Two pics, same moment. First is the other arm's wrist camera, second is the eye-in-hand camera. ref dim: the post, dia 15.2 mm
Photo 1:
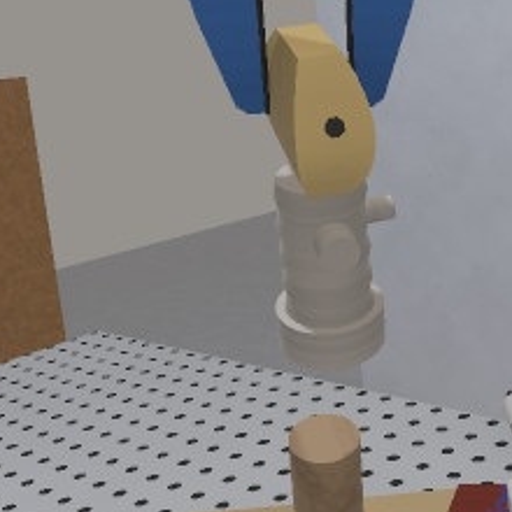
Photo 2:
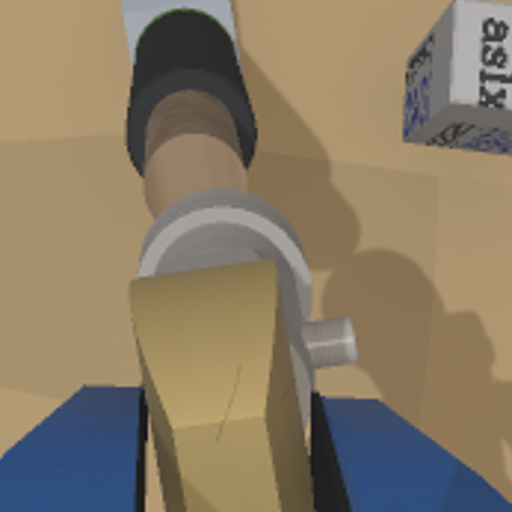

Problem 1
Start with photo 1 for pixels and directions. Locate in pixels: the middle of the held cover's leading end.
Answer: [332, 338]
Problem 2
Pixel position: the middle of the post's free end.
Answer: [324, 437]
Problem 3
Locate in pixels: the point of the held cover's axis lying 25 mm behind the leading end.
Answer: [323, 225]
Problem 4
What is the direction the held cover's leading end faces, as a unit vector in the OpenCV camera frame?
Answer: [0.05, 0.91, 0.40]
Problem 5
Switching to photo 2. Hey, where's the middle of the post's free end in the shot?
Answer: [195, 186]
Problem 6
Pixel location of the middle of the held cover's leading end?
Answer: [222, 271]
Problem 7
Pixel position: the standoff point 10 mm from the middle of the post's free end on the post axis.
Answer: [196, 205]
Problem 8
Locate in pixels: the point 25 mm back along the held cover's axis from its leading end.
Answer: [227, 352]
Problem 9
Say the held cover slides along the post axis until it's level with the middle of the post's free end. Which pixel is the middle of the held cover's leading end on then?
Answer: [214, 209]
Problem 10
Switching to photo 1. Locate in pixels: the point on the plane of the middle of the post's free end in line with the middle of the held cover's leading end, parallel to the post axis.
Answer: [338, 446]
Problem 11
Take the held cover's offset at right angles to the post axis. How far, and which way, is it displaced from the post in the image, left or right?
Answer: 2.9 mm right
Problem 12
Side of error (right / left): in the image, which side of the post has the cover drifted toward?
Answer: Right
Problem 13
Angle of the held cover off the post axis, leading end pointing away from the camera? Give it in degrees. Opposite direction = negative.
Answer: 1
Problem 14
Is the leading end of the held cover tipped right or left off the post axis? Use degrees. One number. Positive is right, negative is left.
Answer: 1
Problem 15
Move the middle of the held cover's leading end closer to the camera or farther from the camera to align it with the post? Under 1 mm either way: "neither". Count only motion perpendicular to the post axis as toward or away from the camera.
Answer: Farther
